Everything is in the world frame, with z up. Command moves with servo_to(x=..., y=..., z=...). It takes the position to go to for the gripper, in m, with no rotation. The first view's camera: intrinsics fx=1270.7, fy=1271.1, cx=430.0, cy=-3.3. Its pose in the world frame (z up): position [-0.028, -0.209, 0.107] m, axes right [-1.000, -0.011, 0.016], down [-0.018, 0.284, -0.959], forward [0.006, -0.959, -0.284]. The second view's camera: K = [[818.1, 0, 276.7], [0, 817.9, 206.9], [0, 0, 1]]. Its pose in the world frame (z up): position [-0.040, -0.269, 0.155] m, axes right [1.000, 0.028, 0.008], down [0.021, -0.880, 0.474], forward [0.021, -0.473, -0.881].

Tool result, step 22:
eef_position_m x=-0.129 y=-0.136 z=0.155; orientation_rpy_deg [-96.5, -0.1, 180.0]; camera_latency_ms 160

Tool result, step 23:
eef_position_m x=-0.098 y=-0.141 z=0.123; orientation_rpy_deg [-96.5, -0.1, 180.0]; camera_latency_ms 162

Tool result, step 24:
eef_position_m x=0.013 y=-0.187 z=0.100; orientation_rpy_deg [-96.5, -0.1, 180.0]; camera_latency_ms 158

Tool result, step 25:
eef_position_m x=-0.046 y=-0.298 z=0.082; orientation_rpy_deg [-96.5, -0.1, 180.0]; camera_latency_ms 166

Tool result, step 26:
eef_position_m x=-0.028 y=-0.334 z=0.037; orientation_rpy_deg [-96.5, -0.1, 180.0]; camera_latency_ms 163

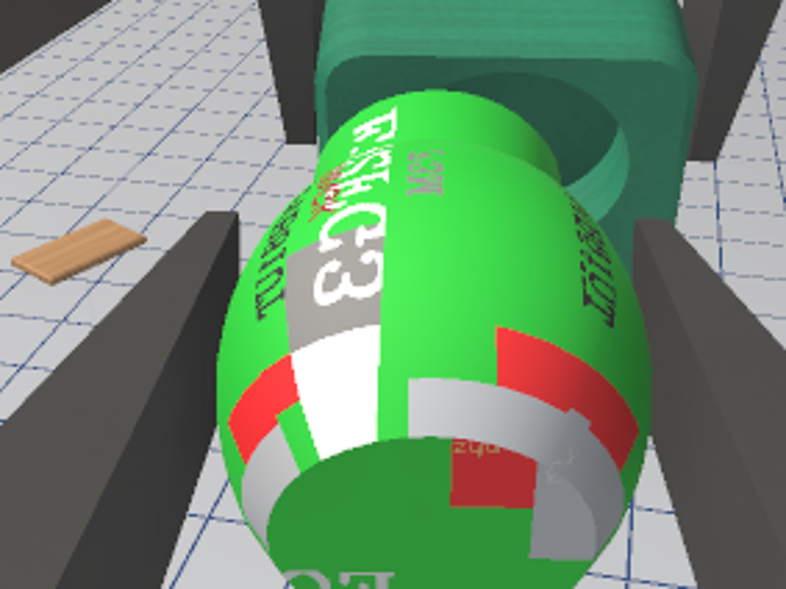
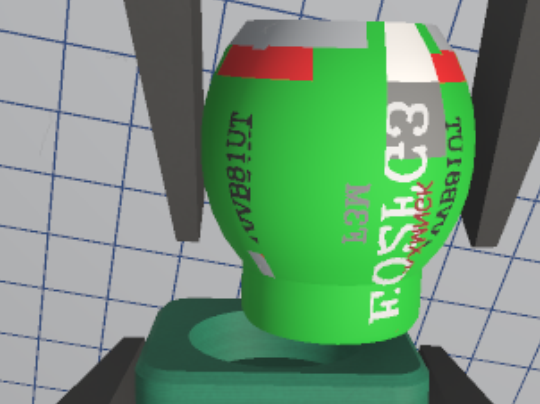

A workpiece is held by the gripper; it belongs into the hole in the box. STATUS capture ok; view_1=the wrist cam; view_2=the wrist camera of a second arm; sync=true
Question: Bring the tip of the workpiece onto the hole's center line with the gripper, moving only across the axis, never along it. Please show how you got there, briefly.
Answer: Now at x=-0.028 y=-0.334 z=0.037
Move by x=-0.009 y=0.000 z=-0.001
x: -0.028 - 0.009 = -0.037
y: -0.334 + 0.000 = -0.334
z: 0.037 - 0.001 = 0.036
=> servo_to(x=-0.037, y=-0.334, z=0.036)
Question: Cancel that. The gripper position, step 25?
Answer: x=-0.046 y=-0.298 z=0.082
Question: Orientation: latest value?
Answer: [-96.5, -0.1, 180.0]
